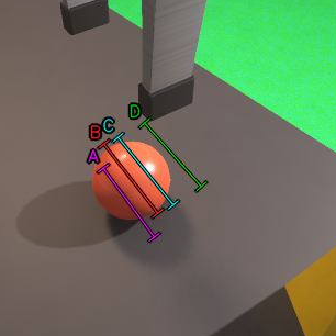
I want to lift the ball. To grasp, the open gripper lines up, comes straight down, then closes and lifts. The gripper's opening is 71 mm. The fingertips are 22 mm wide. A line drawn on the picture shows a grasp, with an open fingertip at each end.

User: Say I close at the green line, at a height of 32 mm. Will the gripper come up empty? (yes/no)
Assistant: yes
